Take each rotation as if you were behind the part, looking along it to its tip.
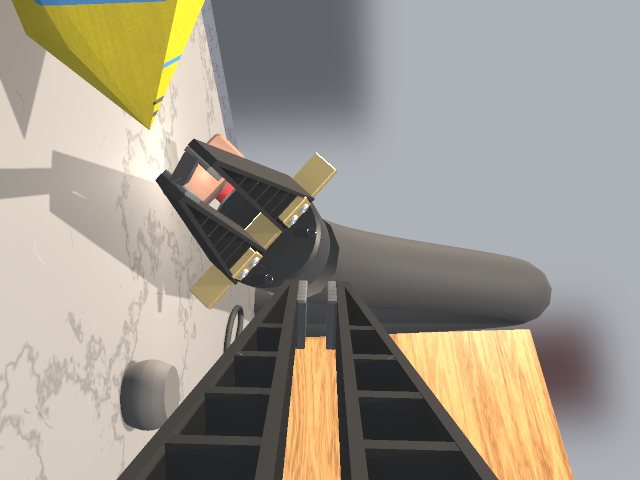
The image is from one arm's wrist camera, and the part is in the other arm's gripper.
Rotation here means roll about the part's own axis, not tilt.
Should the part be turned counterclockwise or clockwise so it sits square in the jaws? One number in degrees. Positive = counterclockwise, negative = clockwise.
14.1
